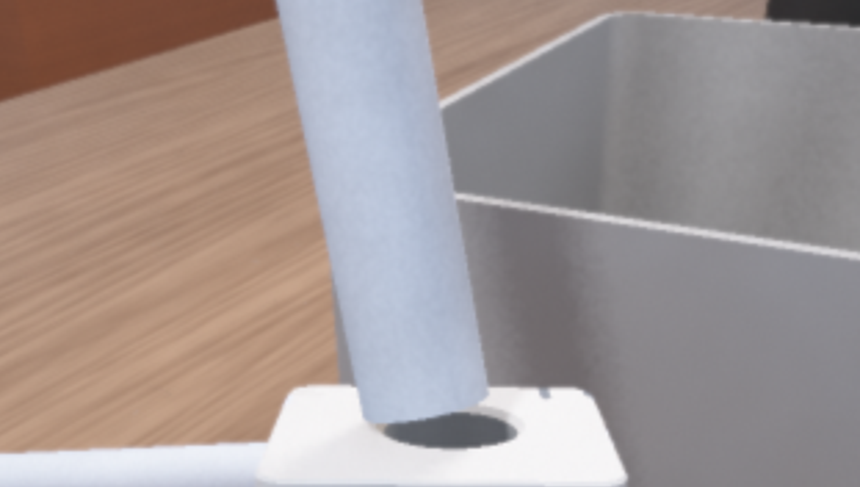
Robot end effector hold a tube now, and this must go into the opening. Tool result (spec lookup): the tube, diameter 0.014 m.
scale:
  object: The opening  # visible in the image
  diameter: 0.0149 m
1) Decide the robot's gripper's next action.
Tilt the tube's rear end 11 degrees to the right and 6 degrees nearer to the camera, pivoting on its leading end. Shift the tube 2.8 mm to the right and 0.5 mm further from the camera. Then push it straight in.
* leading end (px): (425, 405)
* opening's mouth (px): (450, 424)
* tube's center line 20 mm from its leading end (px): (390, 218)
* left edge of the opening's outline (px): (383, 423)
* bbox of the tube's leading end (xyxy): [363, 389, 489, 423]
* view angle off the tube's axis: 80 degrees
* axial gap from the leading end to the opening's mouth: 2.3 mm
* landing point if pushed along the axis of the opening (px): (425, 425)
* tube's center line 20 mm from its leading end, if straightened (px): (427, 216)
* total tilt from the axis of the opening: 13 degrees
